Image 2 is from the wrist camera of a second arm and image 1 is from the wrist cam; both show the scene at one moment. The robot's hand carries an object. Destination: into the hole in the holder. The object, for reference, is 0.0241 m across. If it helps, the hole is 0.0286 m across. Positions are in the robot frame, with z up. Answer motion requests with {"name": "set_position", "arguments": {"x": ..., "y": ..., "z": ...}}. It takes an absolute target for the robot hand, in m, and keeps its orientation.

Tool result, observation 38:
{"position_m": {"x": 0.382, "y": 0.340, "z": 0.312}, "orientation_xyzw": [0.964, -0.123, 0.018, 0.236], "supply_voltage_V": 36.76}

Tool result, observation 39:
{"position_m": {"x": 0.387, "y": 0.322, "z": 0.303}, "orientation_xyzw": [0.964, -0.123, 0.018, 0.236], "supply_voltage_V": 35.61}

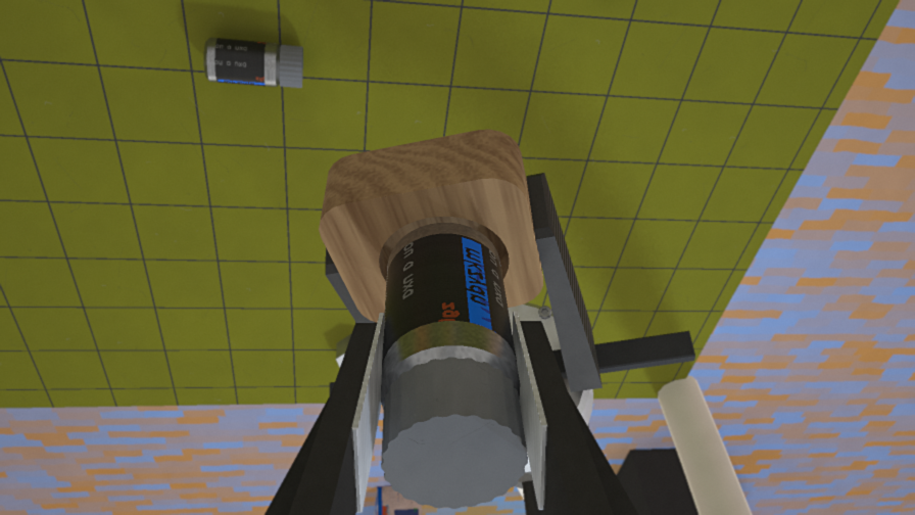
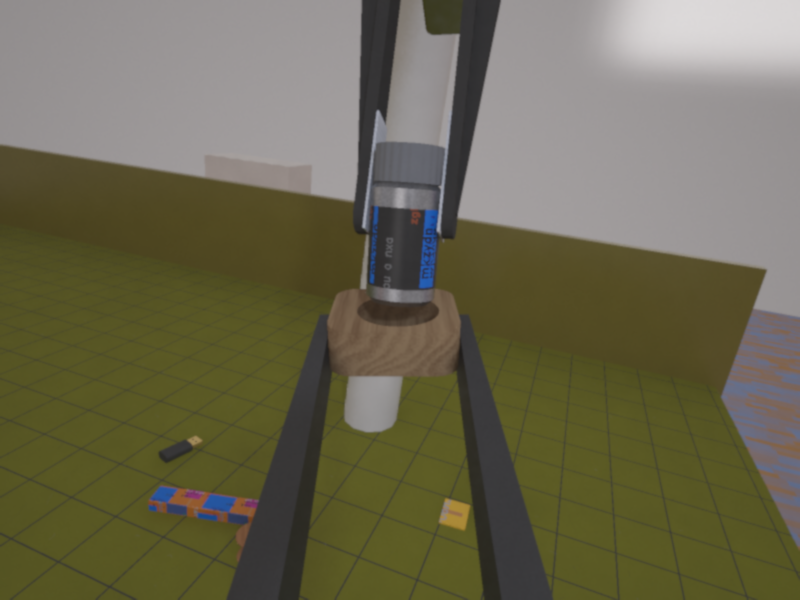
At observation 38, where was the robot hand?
{"x": 0.382, "y": 0.340, "z": 0.312}

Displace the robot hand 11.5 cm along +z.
{"name": "set_position", "arguments": {"x": 0.387, "y": 0.322, "z": 0.418}}
